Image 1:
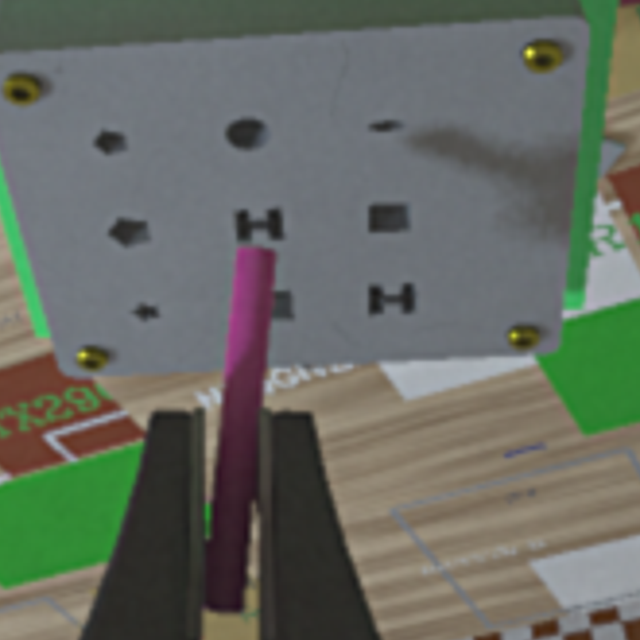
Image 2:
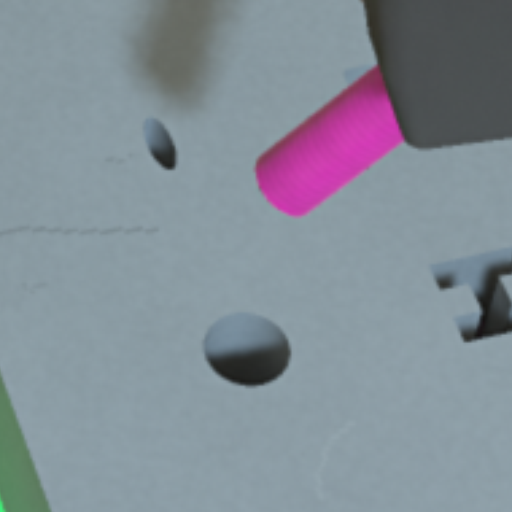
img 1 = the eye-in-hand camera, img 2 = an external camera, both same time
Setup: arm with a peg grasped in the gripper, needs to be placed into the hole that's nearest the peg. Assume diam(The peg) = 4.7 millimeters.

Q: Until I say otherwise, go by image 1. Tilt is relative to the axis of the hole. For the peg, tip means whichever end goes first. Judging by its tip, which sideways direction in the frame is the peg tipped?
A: Right
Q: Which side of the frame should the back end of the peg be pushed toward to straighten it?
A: Right
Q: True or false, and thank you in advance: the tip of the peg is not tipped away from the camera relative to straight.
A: True
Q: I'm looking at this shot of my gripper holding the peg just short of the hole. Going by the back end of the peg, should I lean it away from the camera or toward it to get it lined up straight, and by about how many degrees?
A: Toward the camera, 31°
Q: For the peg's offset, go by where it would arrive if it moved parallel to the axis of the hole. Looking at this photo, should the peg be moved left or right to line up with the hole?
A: It should be moved left.
